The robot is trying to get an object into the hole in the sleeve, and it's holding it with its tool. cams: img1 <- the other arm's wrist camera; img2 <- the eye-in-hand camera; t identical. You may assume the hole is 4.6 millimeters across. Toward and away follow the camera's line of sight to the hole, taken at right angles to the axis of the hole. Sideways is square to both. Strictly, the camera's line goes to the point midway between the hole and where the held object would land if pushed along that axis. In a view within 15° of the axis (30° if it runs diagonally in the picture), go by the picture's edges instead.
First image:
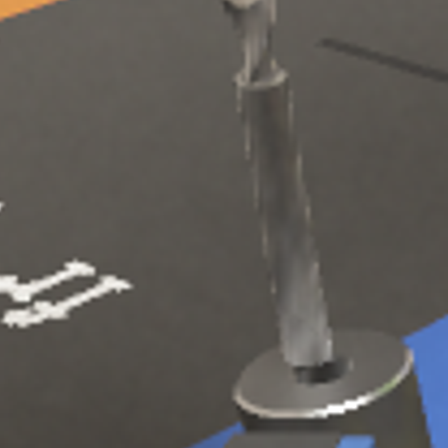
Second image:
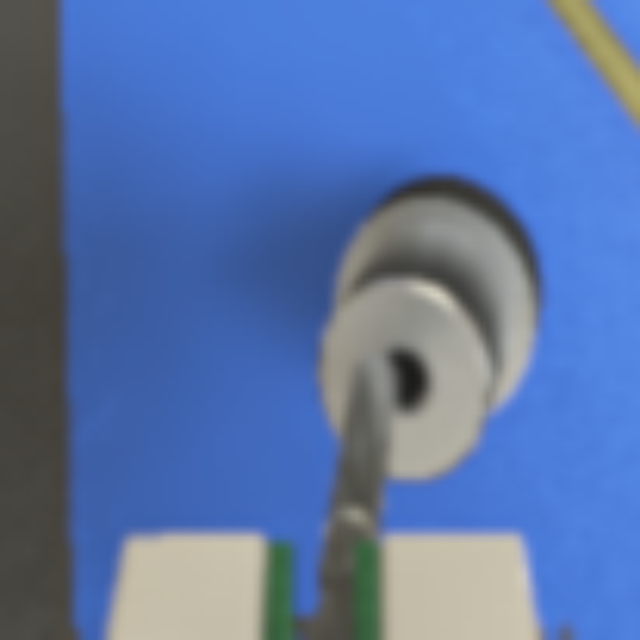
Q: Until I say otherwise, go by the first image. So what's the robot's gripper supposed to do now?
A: Swing the object's tail end 3.1° to the left and 7.3° away from the viewer, pivoting on its leading end. Move the object 1.0 mm to the right and 2.3 mm toward the viewer. Then slide it straight in.
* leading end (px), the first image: (308, 357)
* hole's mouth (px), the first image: (322, 369)
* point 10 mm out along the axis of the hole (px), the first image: (299, 271)
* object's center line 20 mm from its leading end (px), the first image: (276, 167)
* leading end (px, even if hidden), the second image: (374, 379)
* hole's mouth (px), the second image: (402, 381)
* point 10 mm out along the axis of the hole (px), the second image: (381, 429)
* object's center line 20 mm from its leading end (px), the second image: (359, 485)
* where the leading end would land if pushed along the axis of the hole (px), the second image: (375, 377)
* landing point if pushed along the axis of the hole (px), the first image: (309, 360)
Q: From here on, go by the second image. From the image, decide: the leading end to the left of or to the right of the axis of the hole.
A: left
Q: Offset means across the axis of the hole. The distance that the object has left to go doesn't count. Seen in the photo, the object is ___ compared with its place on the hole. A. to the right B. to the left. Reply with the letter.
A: B
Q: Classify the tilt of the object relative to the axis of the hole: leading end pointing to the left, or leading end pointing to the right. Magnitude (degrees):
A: left, 7.2°
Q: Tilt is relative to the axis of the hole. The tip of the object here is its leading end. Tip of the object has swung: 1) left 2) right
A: 1
